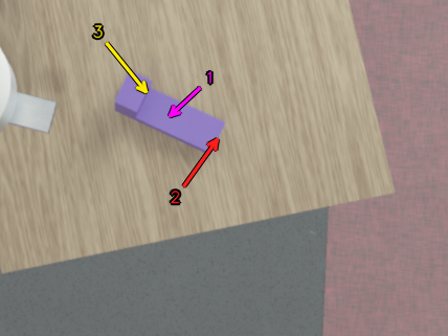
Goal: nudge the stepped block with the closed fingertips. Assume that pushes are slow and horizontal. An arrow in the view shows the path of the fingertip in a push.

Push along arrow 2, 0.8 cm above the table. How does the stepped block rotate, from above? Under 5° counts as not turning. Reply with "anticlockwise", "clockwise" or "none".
anticlockwise
